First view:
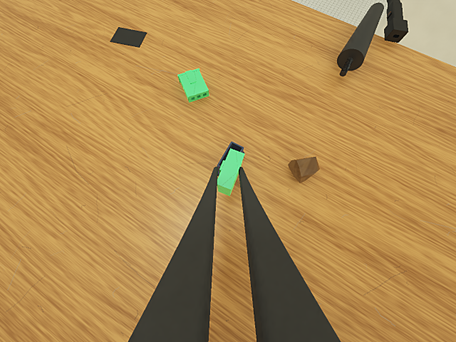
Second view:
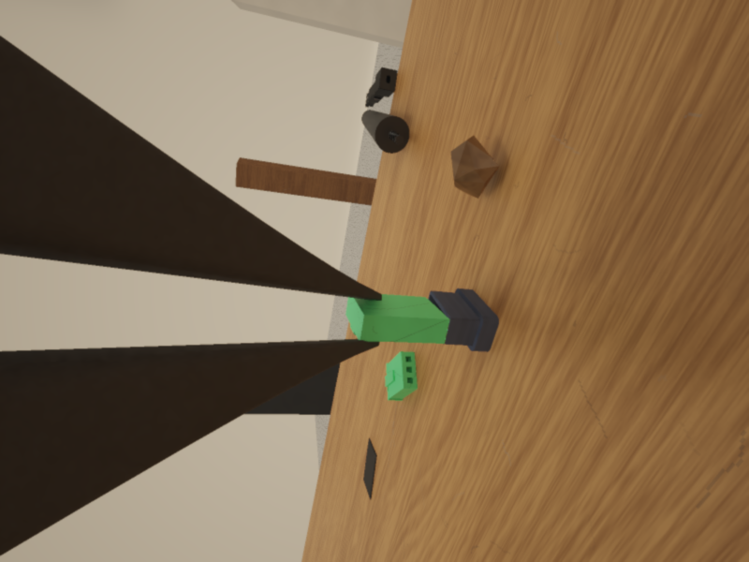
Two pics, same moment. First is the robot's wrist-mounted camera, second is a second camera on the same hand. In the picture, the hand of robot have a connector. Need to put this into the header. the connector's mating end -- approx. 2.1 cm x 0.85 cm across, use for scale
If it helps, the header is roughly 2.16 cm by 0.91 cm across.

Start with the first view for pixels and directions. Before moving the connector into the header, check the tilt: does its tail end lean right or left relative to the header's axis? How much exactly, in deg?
left, 1 degree

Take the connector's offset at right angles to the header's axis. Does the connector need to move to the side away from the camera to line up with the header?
Yes

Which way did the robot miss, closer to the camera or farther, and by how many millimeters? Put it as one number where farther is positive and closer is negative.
-22.1 mm

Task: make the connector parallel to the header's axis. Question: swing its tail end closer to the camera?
no

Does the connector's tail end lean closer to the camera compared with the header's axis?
yes

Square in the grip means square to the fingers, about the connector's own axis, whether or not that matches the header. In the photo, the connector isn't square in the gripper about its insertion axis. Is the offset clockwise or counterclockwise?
Clockwise

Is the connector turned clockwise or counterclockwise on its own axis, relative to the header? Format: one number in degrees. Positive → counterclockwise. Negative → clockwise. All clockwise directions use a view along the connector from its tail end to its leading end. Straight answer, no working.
7
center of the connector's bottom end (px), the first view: (229, 180)
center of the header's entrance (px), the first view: (230, 156)
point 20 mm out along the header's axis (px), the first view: (232, 145)
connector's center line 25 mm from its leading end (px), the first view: (230, 170)
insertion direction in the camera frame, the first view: [-0.02, 0.34, 0.94]
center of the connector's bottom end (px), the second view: (435, 319)
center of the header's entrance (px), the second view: (435, 316)
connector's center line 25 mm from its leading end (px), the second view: (364, 315)
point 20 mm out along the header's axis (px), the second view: (388, 312)
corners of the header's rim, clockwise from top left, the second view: (430, 293), (448, 319), (442, 340), (425, 313)
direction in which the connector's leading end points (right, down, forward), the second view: [0.95, 0.07, 0.29]
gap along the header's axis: 9.7 mm
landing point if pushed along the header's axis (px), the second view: (460, 320)
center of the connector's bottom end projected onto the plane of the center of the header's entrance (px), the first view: (229, 183)

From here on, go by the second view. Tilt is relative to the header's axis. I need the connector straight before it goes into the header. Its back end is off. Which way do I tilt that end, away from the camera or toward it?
Away from the camera.
